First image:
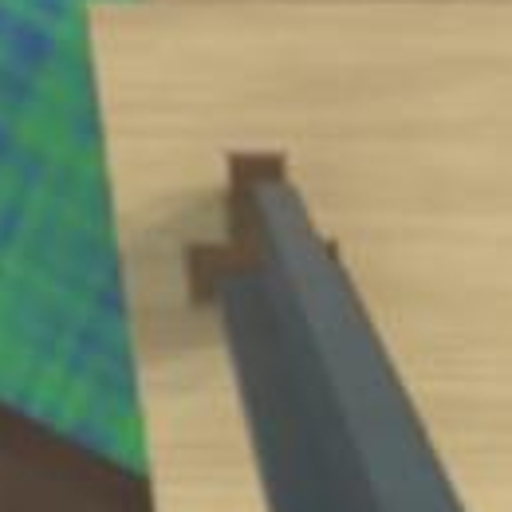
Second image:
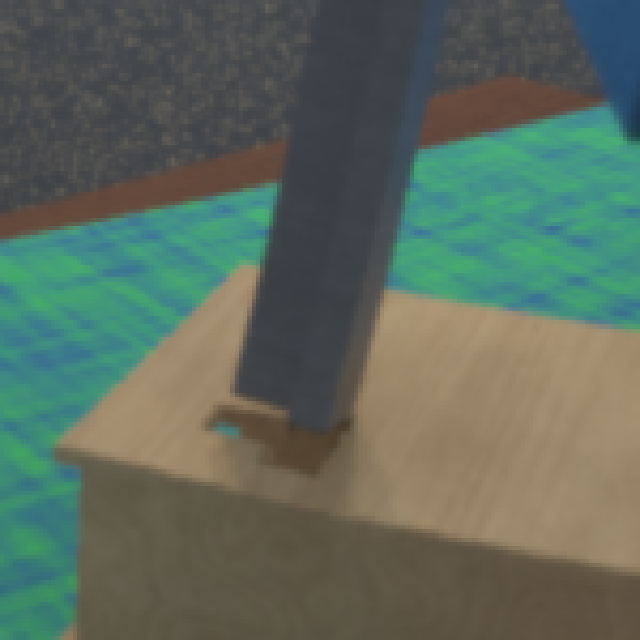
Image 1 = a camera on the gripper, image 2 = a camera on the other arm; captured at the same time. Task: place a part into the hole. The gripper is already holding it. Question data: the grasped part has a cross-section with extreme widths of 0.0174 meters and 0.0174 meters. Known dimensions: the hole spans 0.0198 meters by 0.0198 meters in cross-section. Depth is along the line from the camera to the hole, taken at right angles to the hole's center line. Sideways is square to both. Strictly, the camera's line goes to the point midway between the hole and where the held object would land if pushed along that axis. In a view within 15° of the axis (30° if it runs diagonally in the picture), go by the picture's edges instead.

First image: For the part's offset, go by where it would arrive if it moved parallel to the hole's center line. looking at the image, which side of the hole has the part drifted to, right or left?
right

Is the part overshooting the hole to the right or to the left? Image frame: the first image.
right

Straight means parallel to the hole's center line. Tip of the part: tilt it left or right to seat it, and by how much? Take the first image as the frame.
Right by 14°
